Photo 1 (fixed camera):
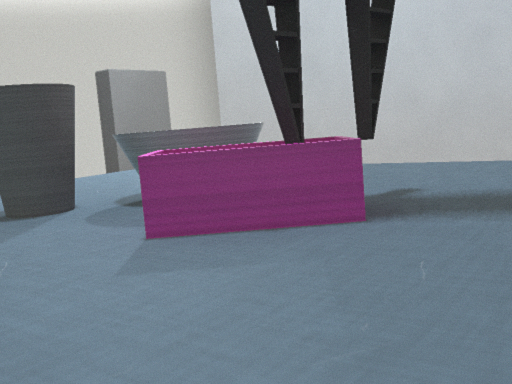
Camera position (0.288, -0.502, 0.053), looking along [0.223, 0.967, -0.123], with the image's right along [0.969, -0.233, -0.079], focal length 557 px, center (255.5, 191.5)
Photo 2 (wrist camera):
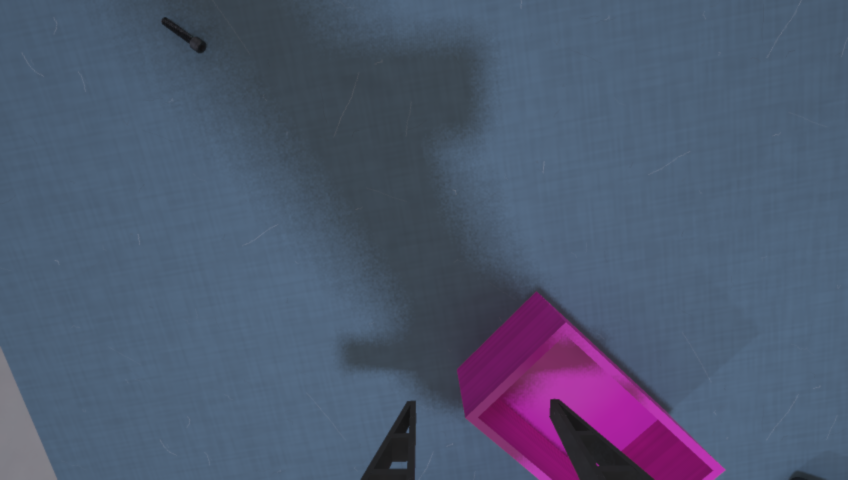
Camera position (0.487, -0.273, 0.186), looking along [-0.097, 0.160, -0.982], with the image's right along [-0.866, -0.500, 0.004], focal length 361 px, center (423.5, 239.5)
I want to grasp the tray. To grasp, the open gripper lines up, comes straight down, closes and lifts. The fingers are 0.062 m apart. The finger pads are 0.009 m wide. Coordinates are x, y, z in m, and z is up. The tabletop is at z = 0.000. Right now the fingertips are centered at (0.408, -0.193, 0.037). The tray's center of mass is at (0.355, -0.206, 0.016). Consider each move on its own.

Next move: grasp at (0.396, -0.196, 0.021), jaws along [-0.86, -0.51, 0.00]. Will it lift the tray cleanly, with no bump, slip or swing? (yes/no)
yes

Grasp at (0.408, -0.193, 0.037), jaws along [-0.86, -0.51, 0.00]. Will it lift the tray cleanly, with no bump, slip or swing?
Yes.

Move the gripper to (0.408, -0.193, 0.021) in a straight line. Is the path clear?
Yes

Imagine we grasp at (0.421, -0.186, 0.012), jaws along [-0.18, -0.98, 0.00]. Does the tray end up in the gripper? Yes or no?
No

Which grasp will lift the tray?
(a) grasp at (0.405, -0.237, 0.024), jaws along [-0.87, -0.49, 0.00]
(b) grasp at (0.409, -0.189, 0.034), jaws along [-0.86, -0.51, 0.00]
(b)

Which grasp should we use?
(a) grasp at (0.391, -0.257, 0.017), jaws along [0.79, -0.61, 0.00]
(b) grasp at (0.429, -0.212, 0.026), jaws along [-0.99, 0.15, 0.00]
(b)

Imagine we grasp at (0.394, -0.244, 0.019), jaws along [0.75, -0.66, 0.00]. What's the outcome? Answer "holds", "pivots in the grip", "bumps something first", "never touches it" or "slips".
holds

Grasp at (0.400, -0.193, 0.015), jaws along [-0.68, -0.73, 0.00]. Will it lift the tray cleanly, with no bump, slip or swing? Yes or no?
Yes

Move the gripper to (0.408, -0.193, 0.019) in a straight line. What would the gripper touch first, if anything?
Nothing
